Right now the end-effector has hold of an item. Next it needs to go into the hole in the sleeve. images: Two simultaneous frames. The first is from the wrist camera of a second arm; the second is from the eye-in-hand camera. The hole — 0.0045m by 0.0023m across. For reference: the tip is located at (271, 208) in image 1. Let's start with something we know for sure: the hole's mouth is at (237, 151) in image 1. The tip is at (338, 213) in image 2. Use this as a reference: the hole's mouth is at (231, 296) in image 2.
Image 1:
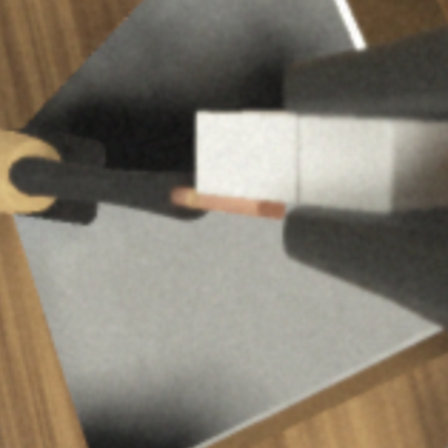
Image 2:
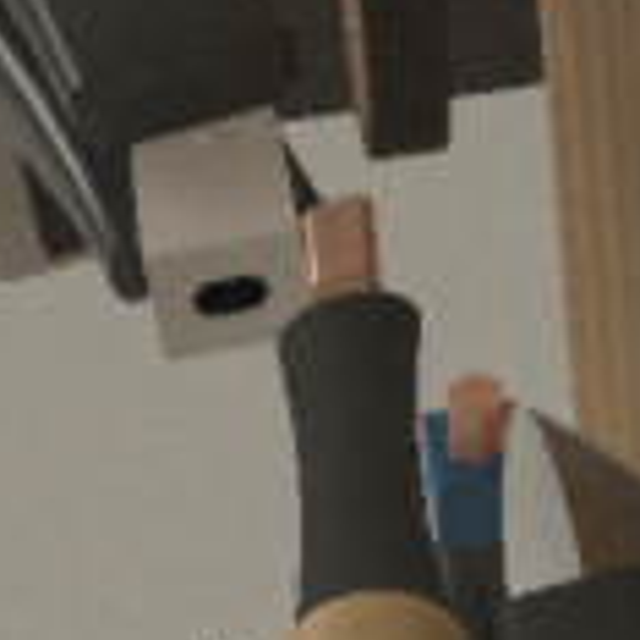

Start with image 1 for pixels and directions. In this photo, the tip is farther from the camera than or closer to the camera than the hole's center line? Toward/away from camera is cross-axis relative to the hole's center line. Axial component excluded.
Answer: Farther
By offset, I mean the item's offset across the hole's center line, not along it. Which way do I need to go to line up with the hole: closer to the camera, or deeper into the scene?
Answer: Closer to the camera.
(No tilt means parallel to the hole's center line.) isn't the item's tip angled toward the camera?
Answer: no
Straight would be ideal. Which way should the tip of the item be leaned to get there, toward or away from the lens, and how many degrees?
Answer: Toward the lens, 5°
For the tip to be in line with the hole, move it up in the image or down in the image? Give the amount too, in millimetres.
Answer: 5.3 mm up
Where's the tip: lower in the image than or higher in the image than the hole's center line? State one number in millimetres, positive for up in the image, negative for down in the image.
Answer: -5.3
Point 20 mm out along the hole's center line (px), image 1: (116, 143)
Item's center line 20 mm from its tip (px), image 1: (140, 190)
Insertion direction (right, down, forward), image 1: [0.43, 0.04, -0.90]
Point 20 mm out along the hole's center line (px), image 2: (261, 482)
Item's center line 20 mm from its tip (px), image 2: (354, 413)
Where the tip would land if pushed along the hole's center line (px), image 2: (331, 184)
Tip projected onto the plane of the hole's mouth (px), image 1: (296, 211)
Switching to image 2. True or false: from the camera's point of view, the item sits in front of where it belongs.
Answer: True
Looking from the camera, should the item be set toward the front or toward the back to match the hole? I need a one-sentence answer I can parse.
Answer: It should be set toward the back.
